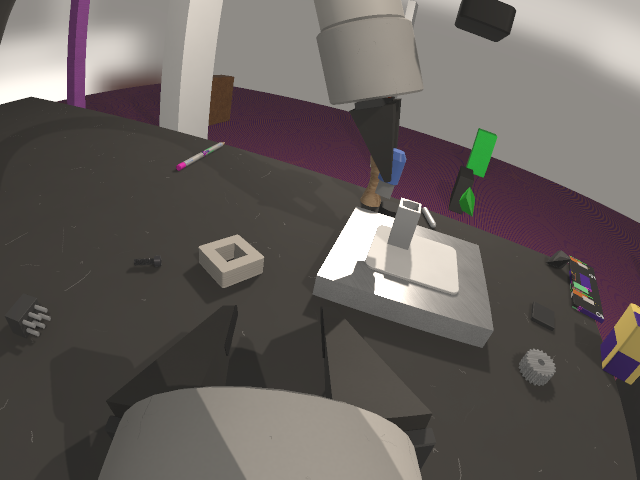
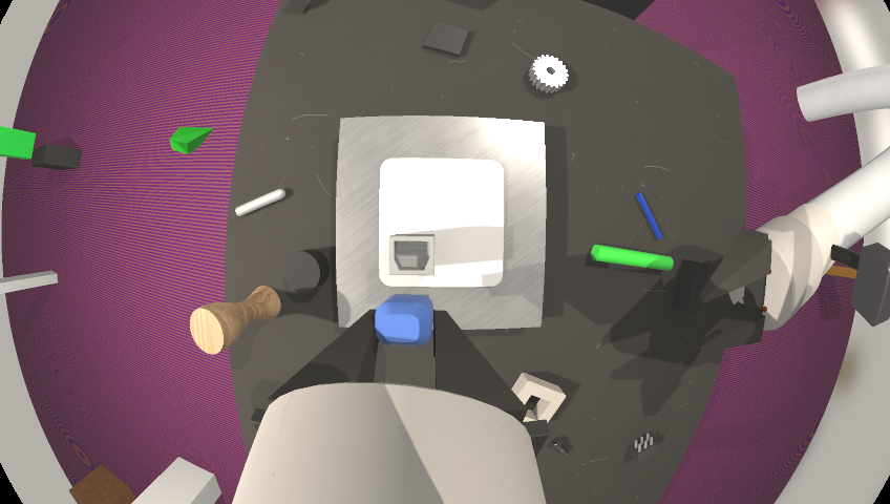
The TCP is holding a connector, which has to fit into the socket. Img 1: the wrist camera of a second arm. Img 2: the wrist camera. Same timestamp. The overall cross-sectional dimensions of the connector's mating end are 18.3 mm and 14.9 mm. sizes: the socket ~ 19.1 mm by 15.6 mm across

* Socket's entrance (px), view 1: [410, 205]
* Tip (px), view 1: [383, 193]
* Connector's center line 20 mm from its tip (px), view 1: [390, 174]
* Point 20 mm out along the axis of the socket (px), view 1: [416, 185]
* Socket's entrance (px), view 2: [411, 255]
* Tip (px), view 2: [412, 307]
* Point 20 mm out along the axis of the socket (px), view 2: [408, 259]
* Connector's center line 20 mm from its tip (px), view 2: [407, 316]
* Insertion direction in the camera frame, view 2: [-0.05, -0.05, 1.00]
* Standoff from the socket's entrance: 3 mm
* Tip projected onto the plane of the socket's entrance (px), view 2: [412, 306]
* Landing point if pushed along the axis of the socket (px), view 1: [382, 196]
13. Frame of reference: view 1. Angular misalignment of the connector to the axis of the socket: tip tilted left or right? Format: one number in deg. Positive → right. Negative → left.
-4
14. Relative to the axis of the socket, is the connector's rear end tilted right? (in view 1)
Yes
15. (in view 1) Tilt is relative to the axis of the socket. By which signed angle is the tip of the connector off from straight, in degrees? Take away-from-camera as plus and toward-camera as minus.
-2°
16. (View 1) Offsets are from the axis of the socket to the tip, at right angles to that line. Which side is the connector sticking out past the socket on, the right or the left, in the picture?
left
